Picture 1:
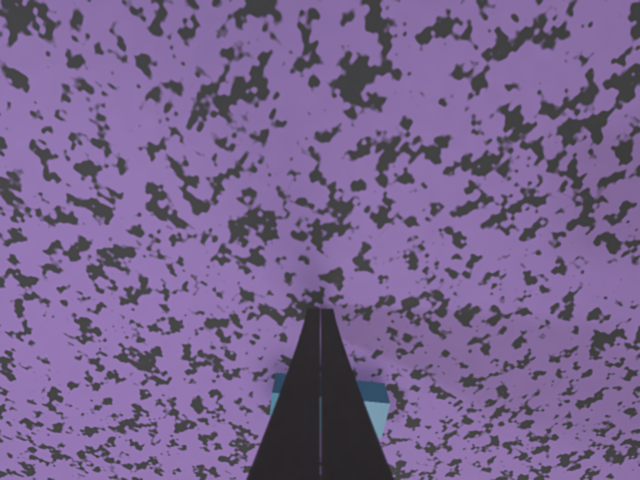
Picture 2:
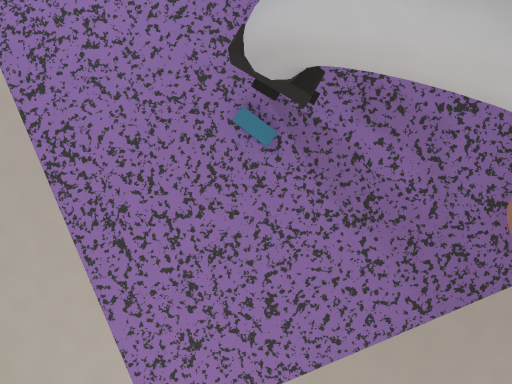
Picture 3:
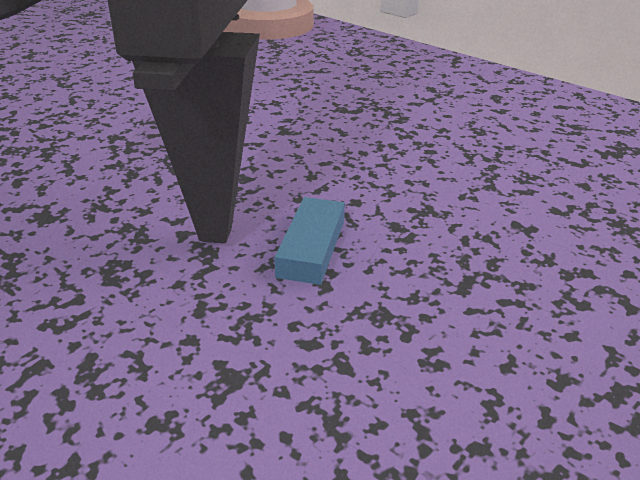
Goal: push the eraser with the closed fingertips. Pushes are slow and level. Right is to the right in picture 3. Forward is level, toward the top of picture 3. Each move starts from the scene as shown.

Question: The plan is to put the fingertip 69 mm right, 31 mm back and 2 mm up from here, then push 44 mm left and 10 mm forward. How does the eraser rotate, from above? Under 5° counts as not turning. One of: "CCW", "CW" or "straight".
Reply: CW

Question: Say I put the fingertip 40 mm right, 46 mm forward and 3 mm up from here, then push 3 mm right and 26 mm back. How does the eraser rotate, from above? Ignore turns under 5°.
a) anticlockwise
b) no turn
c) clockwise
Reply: b

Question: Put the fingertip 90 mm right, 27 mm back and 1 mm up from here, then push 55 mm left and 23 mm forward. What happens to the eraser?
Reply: It slides, and turns clockwise by about 40° (seen from above).

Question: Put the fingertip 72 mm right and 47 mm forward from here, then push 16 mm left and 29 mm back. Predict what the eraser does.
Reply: It slides along with almost no turn.

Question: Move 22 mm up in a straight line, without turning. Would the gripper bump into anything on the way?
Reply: No

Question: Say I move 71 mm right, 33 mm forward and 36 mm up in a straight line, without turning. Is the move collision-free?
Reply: Yes
